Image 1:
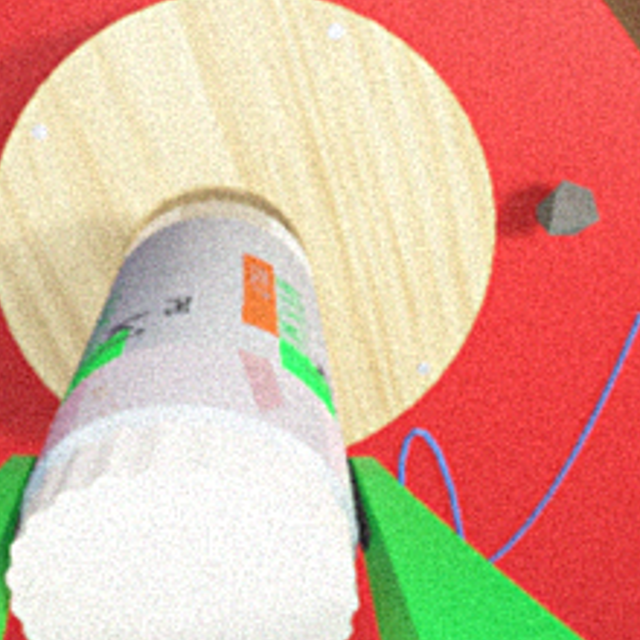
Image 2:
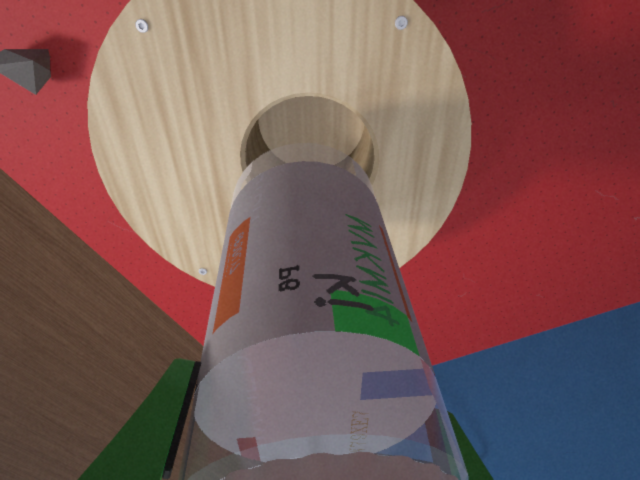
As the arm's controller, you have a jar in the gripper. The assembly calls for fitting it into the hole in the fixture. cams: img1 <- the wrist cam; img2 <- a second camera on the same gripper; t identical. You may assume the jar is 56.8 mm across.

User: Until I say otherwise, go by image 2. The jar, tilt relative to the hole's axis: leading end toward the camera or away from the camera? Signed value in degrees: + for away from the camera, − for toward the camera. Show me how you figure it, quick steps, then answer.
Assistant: If it were straight, the jar would be seen about 33° from end-on
It's seen about 33° from end-on
Its rear end leans 33 - 33 = 0°
Answer: 0
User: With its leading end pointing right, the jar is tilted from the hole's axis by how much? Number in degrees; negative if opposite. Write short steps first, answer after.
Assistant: Leading end at [304, 206]
50 mm back along its center line: [309, 294]
If it were straight, that would be at [298, 293]
The difference has a component of 11.0 px right
At about 3.25 px/mm, that's 11.0 / 3.25 = 3.4 mm
Its rear end leans asin(3.4 / 50) = 4° that way, so its leading end points left
Answer: -4
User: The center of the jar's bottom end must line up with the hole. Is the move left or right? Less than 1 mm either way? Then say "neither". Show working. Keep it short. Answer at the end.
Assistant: Leading end at [304, 206], hole at [309, 162]
Gap along the axis ≈ 27.6 mm
Pushed straight in, it lands at [305, 173]
Its miss has a component of 3.4 px left
Scale that way ≈ 2.19 px/mm
Offset = 3.4 / 2.19 = 1.6 mm
Answer: right
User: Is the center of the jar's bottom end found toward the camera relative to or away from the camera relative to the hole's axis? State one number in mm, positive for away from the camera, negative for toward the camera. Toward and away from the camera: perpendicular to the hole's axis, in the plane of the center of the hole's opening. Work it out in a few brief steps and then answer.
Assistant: Image 2: leading end at [304, 206], hole at [309, 162]
Image 1: leading end at [215, 293], hole at [213, 277]
Let g be the gap along the axis, d the offset away from image 2's camera, and s the offset to the right in image 2
s ≈ -1.5 mm
In image 2 it looks 17.4 mm out along the axis: 0.45 g + 0.89 d + 0.01 s = 17.4
In image 1 it looks 4.6 mm out along the axis: 0.36 g - 0.91 d + 0.18 s = 4.6
Solving: g = 27.7 mm, d = 5.6 mm
Answer: 5.6
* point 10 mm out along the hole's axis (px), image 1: [214, 288]
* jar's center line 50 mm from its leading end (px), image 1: [206, 378]
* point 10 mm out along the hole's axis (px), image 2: [309, 173]
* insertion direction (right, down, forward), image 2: [0.00, -0.60, 0.80]
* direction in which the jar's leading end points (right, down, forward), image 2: [-0.07, -0.61, 0.79]
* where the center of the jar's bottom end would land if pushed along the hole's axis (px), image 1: [213, 260]
